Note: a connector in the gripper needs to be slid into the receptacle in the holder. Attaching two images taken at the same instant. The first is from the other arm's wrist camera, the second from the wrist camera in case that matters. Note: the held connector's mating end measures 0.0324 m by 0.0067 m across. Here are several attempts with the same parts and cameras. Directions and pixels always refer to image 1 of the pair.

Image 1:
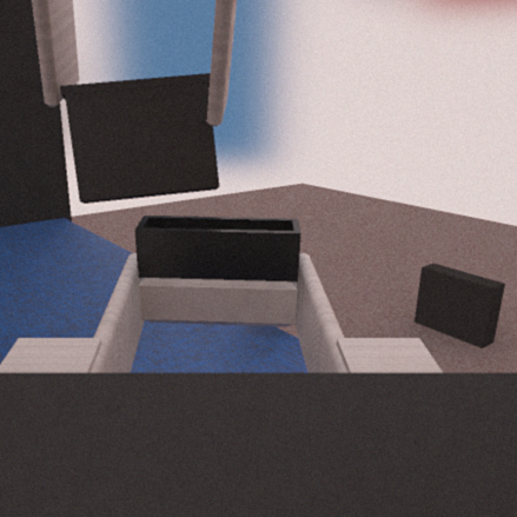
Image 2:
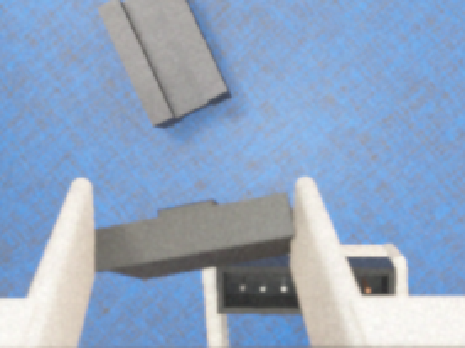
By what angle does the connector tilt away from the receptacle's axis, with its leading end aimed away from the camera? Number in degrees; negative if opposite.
-19
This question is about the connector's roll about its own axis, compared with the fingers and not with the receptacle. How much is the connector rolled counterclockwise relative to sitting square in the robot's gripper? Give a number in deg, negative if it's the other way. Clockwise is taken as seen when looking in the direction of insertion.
8
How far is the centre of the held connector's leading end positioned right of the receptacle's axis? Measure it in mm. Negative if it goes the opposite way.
-15.3
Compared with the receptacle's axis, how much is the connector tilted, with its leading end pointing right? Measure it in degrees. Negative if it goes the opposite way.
5

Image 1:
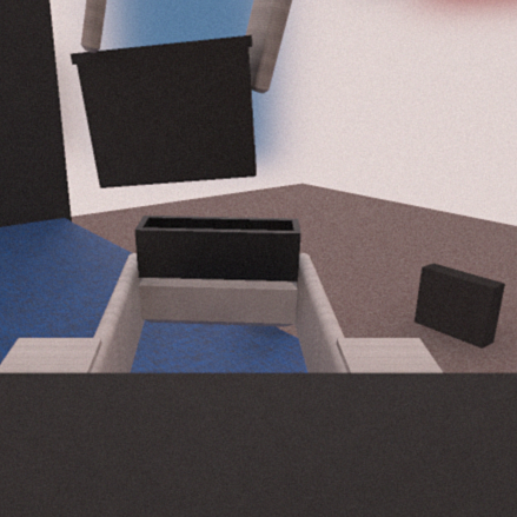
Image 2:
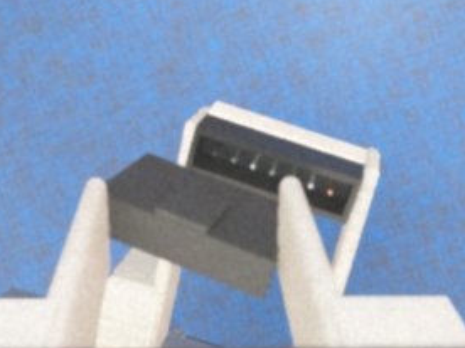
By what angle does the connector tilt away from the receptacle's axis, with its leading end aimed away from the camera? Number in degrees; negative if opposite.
-1
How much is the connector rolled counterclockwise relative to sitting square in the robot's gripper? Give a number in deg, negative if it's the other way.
-16
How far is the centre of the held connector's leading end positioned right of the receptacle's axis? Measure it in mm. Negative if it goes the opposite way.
-8.3
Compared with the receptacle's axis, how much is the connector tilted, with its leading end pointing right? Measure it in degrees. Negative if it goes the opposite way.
5

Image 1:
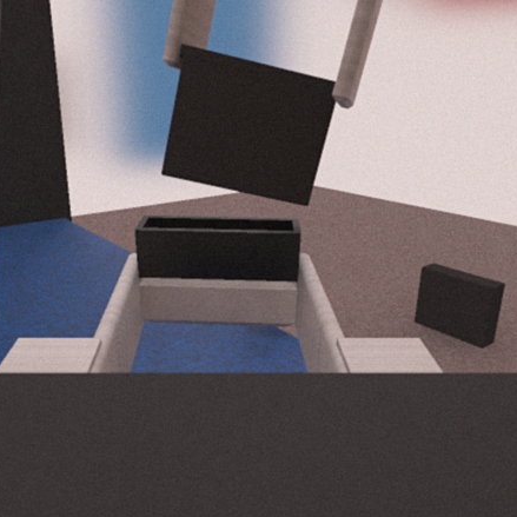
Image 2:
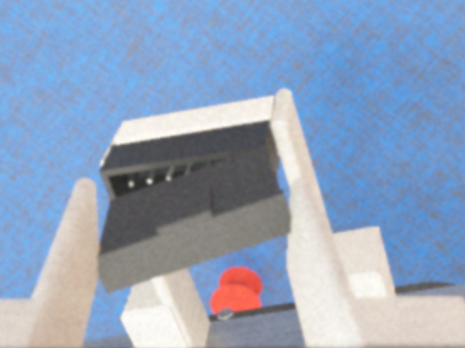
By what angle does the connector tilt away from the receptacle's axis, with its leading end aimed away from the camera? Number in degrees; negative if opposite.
-9
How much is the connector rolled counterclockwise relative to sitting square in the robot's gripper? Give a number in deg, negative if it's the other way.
20
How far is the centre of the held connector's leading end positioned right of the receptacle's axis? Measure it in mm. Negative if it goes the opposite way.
3.4
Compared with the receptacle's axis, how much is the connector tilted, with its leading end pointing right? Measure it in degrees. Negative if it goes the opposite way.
-12

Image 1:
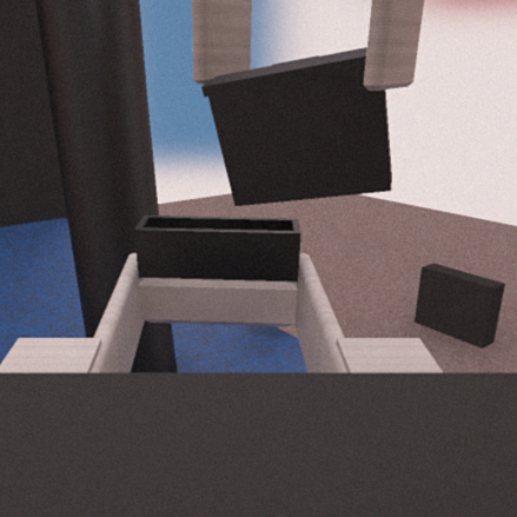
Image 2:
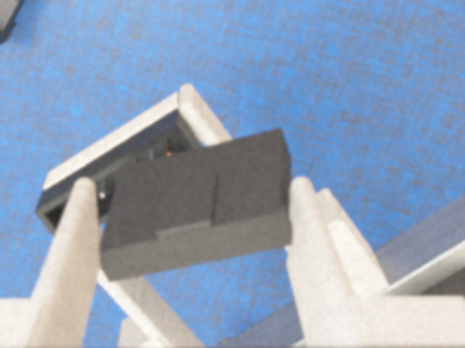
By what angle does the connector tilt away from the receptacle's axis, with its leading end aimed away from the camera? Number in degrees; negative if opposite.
8
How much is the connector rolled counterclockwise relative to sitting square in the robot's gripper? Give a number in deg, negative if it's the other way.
20
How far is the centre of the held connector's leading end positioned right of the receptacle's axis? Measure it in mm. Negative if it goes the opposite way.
19.8
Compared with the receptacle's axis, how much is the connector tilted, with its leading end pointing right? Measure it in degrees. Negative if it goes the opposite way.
13
